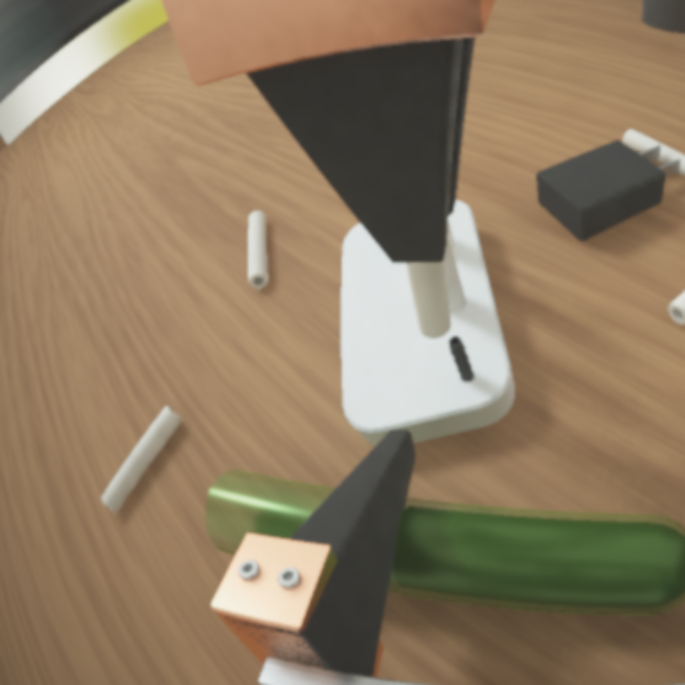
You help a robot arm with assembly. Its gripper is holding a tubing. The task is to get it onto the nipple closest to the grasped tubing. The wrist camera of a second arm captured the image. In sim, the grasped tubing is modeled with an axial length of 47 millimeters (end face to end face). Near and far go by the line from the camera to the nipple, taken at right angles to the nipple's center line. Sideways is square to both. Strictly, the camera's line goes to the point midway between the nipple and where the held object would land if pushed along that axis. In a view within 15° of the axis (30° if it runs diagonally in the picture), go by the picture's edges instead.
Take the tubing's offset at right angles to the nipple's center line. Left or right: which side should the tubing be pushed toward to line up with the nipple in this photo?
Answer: right
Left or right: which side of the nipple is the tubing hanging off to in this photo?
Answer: left
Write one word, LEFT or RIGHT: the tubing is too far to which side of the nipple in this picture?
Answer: LEFT
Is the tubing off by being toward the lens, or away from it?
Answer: Away from the lens, 4.4 mm.
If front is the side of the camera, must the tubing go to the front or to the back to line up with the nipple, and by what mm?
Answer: To the front, 4.4 mm.
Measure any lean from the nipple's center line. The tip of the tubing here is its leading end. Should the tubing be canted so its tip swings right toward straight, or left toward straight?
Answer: Right
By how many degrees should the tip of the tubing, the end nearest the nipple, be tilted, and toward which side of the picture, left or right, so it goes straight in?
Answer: 7° to the right
